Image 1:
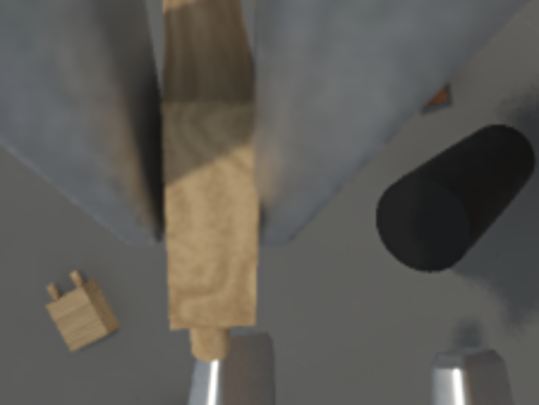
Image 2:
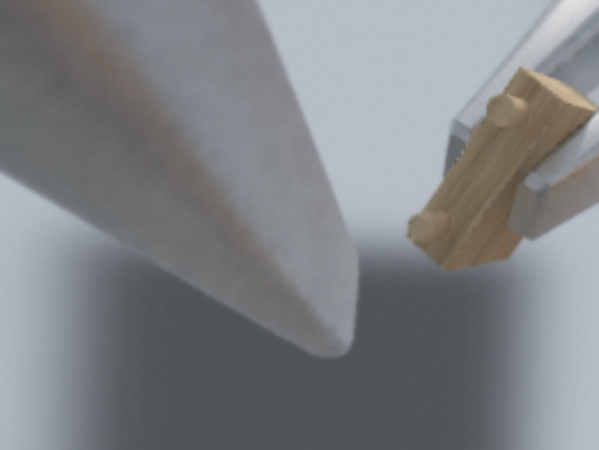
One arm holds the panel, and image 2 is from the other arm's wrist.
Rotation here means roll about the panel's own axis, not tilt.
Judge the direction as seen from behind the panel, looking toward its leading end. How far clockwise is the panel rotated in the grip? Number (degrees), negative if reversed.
-4
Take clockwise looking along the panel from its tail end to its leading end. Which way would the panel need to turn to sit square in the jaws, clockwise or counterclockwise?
Clockwise
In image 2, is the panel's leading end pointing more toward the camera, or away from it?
Toward
